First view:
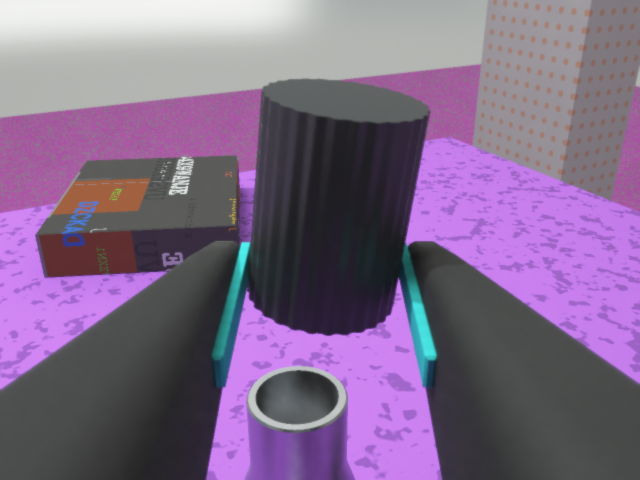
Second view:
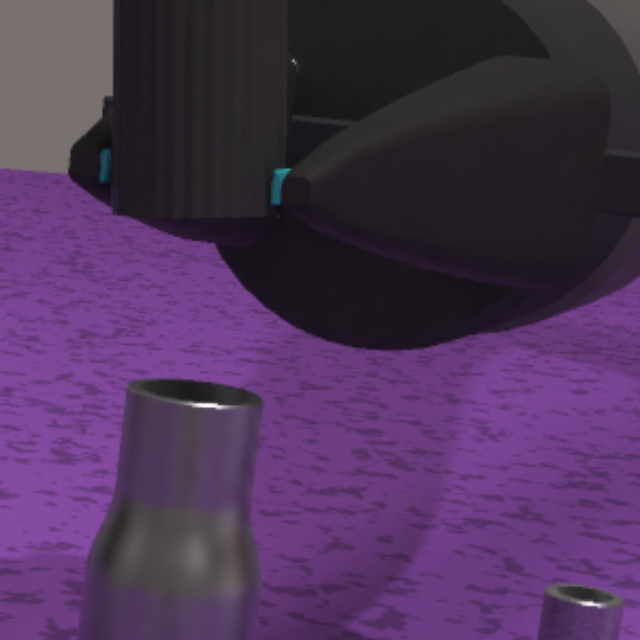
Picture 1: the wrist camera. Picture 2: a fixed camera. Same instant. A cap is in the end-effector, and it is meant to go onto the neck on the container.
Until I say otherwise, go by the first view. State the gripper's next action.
Tilt the cap's tail end 6.6 deg left, pivoting on its lower end. Move the cap 4.1 mm left and 4.4 mm away from the camera. Then slide it straight on.
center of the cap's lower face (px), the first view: [320, 293]
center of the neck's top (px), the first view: [297, 395]
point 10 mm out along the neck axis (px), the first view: [296, 348]
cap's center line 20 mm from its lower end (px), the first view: [336, 171]
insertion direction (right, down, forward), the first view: [0.00, 0.90, 0.44]
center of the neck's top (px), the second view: [195, 391]
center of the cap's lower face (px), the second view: [197, 213]
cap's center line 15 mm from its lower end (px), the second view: [198, 101]
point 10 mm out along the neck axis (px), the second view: [204, 317]
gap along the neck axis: 23.3 mm
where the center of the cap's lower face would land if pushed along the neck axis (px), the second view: [177, 382]
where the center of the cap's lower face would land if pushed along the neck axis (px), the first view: [321, 411]
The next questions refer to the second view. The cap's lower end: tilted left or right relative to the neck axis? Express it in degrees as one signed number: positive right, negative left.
+6.1
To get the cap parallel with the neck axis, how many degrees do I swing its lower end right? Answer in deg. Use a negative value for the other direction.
-6.1
